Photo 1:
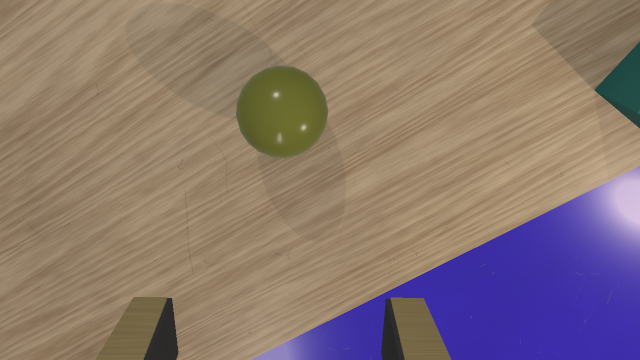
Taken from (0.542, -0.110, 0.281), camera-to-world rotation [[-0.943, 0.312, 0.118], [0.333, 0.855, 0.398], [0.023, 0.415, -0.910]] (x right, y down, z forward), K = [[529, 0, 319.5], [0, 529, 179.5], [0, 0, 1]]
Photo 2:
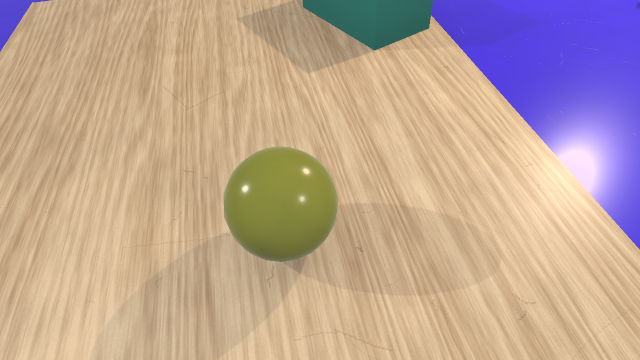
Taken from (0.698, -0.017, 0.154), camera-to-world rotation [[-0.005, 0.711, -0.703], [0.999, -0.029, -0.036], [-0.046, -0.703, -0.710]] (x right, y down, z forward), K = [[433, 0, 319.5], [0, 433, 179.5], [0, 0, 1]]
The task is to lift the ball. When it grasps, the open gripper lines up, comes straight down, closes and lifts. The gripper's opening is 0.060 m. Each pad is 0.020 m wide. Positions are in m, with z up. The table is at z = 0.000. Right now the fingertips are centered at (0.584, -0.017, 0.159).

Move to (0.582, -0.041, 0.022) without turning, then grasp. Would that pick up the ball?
Yes.

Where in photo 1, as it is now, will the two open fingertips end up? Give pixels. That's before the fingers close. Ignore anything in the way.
(219, 107) and (338, 109)

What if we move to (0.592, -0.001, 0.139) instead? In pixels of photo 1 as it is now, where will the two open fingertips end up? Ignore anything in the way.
(188, 327) and (366, 327)

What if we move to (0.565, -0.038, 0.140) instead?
(215, 212) and (414, 214)
